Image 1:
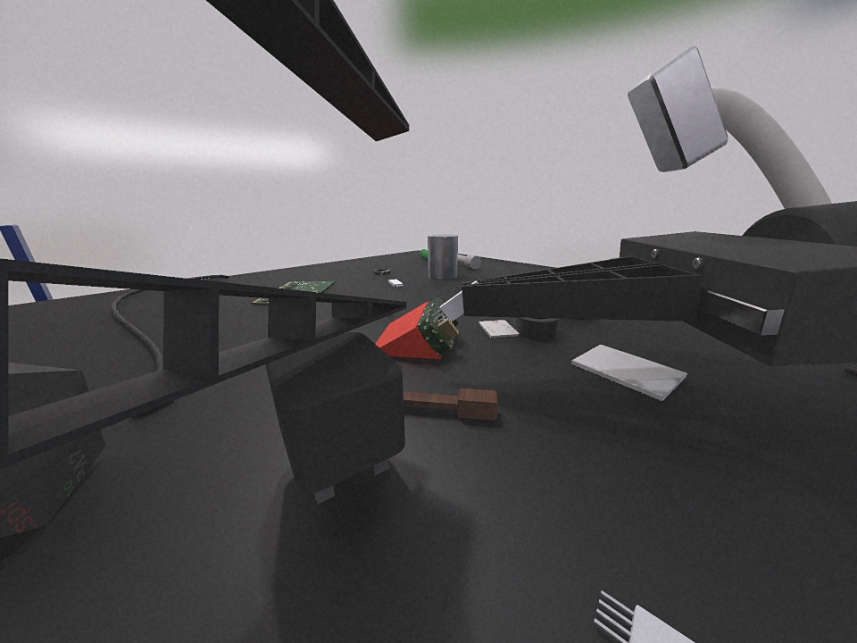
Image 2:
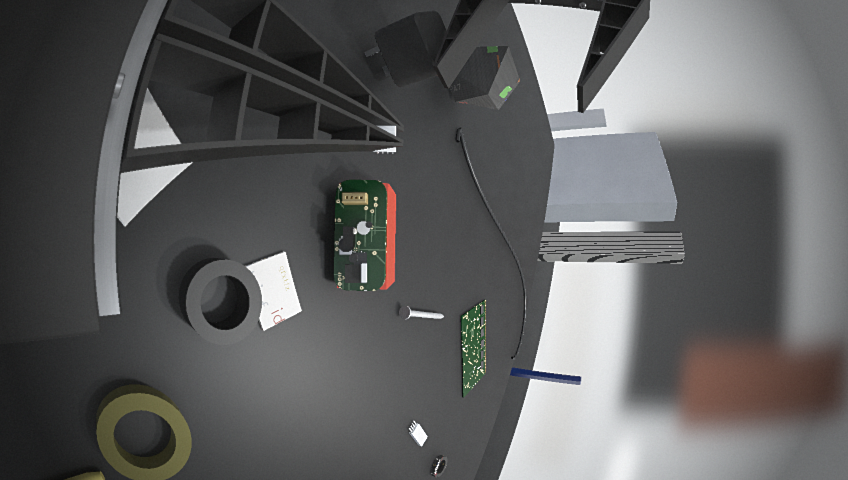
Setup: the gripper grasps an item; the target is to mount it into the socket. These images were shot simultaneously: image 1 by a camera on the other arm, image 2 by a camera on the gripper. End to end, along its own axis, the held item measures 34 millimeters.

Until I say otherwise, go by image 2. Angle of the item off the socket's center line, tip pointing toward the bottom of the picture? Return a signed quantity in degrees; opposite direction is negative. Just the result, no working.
0

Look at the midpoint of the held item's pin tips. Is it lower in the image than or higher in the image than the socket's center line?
Higher

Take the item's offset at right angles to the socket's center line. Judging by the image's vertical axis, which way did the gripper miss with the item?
Up

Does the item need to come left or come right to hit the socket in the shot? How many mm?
Left, 15.7 mm

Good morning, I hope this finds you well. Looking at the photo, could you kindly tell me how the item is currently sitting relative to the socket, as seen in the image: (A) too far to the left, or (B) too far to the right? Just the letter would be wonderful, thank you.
B

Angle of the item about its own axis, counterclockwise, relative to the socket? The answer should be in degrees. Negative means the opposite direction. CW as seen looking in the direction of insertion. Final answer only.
0

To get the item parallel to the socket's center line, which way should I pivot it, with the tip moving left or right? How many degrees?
Right, 1°
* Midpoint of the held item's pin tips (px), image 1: (436, 320)
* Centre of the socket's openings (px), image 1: (453, 325)
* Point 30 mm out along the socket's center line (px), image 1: (489, 301)
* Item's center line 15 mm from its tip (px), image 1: (455, 307)
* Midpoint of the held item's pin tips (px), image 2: (385, 152)
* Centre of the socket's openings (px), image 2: (353, 197)
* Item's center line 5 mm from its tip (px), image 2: (384, 150)
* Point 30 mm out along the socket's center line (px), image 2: (343, 186)
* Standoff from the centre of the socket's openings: 0.2 mm
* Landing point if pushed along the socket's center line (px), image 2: (385, 153)
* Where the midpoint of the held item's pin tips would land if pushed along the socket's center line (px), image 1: (435, 321)

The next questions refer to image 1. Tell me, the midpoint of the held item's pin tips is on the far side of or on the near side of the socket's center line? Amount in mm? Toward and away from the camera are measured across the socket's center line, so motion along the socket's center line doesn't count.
Near side, 26.9 mm

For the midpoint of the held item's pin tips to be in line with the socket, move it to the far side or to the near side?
Far side
